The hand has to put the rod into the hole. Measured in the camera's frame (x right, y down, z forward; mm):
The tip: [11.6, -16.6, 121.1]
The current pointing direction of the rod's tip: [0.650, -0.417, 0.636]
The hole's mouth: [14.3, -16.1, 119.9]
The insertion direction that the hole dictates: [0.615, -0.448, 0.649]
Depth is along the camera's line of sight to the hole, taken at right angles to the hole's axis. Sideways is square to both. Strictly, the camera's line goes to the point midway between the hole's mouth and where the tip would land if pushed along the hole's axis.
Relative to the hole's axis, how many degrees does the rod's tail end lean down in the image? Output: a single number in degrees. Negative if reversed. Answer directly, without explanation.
-2.6

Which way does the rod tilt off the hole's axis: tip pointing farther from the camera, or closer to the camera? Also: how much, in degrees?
closer, 1.1 deg

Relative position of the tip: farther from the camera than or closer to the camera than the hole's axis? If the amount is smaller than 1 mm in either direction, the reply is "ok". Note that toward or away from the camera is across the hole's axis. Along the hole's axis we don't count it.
farther

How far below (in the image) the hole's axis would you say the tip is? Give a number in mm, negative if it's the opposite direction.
-1.9
